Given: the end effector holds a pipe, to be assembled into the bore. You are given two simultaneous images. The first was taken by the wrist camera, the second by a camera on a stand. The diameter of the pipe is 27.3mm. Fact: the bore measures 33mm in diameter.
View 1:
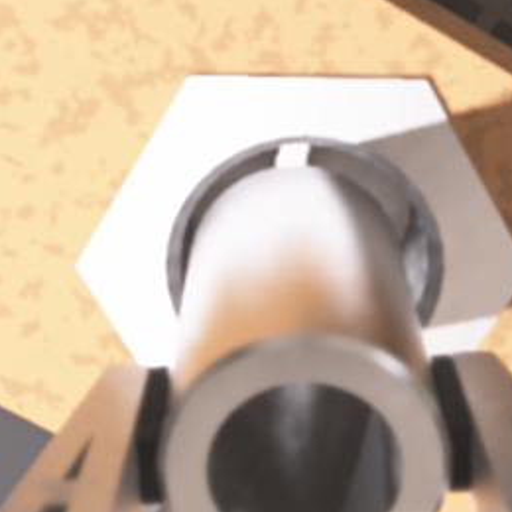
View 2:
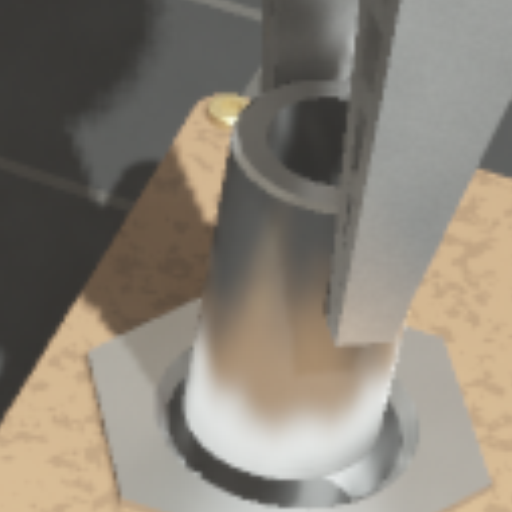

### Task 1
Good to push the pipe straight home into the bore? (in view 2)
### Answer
Yes. It's lined up and straight, so slide it straight in.
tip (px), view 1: (296, 265)
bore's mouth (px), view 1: (304, 268)
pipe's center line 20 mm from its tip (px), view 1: (299, 336)
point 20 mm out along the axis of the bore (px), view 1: (307, 339)
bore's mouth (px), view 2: (286, 415)
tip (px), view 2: (281, 411)
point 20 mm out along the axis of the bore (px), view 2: (310, 306)
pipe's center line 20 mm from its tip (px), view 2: (304, 302)
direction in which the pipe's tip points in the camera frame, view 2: [-0.02, 0.65, 0.76]
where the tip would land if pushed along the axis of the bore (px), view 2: (279, 421)
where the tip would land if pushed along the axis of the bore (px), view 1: (296, 259)
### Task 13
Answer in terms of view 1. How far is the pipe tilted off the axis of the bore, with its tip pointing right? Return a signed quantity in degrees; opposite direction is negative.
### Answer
0
